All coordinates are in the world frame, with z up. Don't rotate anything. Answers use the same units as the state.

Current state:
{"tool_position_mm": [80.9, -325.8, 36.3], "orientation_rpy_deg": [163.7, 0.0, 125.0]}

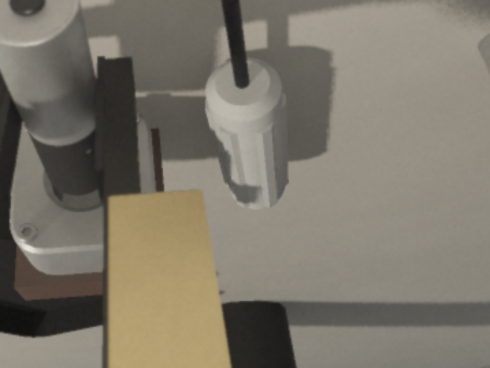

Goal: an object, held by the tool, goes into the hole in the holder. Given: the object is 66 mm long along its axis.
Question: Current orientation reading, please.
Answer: [163.7, 0.0, 125.0]
